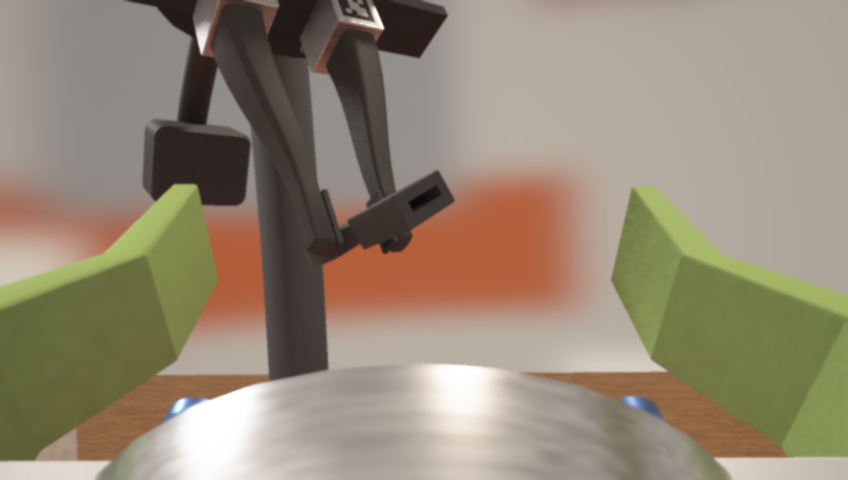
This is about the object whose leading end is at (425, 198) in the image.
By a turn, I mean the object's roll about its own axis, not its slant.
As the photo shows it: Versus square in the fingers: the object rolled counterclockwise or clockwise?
Counterclockwise

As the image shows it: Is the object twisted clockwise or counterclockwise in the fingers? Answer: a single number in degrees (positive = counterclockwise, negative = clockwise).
25.5
